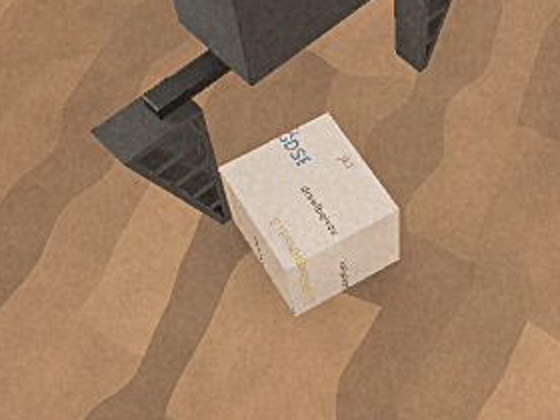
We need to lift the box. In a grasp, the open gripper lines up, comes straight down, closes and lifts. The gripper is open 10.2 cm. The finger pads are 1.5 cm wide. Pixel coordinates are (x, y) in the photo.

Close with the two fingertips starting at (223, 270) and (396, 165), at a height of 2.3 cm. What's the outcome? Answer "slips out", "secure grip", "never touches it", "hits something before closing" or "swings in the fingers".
secure grip
